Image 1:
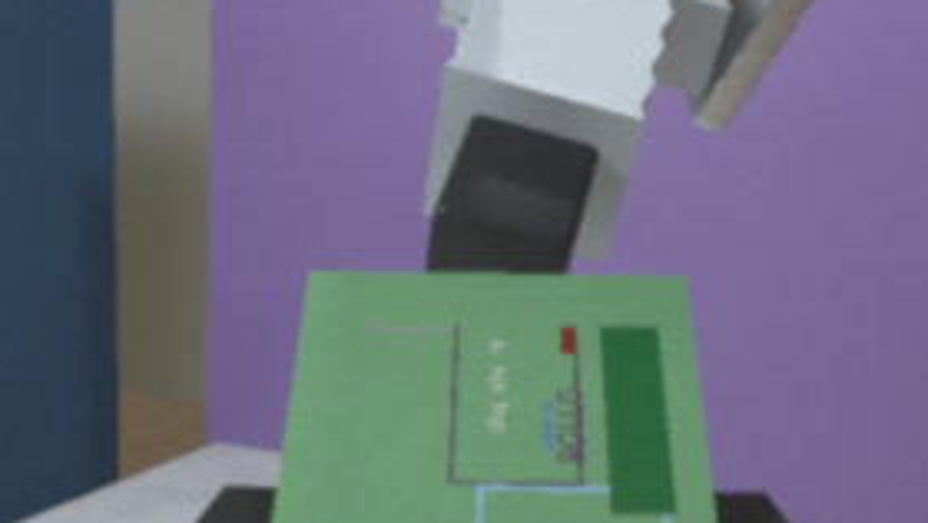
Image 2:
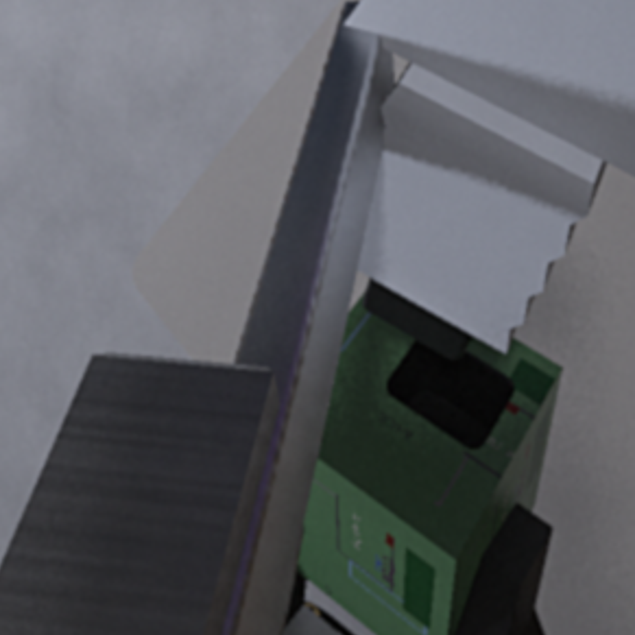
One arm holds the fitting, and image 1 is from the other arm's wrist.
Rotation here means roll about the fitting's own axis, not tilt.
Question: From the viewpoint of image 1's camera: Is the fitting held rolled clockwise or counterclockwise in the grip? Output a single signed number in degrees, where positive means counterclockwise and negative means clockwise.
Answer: 18.1
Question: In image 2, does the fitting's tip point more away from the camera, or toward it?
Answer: away
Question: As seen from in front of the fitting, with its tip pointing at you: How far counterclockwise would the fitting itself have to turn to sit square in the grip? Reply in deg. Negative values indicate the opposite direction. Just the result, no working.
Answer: -18.1
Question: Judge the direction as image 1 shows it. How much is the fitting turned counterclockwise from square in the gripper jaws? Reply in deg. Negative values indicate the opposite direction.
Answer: 18.1
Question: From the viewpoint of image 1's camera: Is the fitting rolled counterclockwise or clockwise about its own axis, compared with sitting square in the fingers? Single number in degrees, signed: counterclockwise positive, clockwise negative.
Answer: 18.1
